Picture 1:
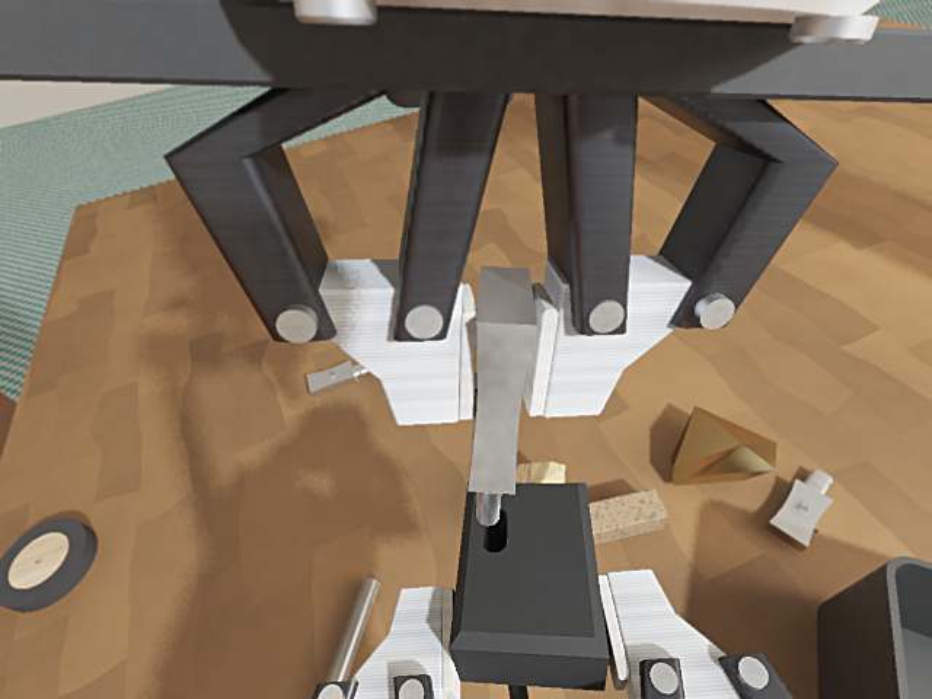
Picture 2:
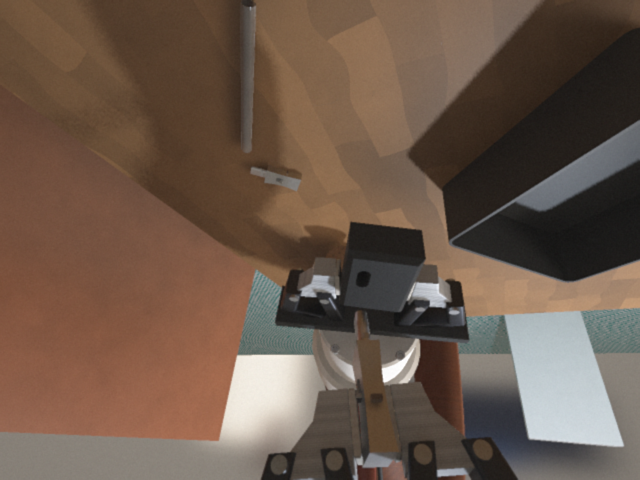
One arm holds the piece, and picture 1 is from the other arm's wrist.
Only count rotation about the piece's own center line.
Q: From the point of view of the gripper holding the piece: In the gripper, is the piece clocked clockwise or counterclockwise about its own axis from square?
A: clockwise
